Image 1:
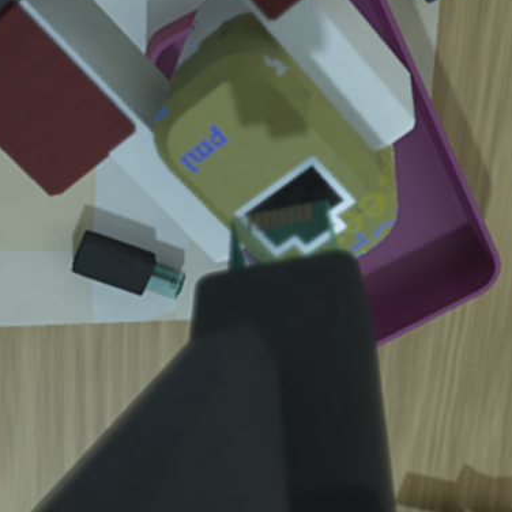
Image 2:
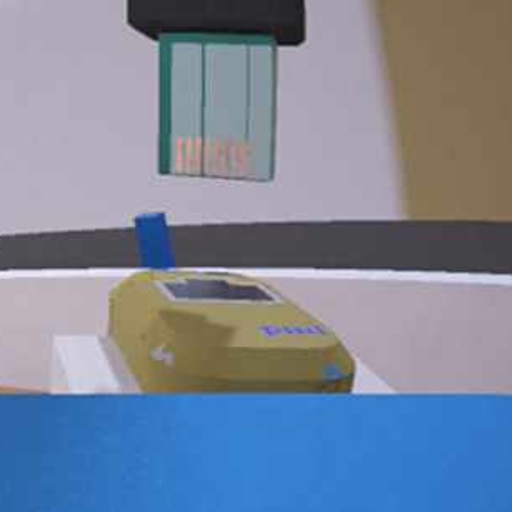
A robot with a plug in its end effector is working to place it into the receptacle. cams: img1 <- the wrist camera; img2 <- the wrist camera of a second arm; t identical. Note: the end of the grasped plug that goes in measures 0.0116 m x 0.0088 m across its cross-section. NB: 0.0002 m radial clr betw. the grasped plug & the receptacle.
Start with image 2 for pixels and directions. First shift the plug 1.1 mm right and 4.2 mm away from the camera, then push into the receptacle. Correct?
Not yet. Tilt the plug's tail end 4.4° towards the camera, pivoting on its leading end. Turn it 27.2° counterclockwise, as seen from its tail end. Then make that move, and slide it straight in.

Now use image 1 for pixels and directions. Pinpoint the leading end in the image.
[285, 230]

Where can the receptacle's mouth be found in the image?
[294, 207]

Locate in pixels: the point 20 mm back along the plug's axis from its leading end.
[286, 337]

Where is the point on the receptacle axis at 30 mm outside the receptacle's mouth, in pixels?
[282, 342]

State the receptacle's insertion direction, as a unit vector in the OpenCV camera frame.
[0.05, -0.48, 0.87]

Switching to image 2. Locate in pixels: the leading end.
[217, 177]

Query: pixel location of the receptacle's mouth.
[218, 292]

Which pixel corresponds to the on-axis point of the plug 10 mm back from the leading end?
[219, 83]

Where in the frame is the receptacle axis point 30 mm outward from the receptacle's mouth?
[234, 24]

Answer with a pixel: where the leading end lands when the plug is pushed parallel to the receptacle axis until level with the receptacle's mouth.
[207, 300]

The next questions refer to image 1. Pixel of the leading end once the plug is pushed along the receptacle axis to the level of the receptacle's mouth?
[290, 178]

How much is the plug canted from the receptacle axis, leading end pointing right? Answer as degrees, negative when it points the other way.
-3.4

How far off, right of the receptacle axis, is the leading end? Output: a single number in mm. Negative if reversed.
-0.8

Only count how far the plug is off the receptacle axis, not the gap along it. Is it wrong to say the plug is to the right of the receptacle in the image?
Yes
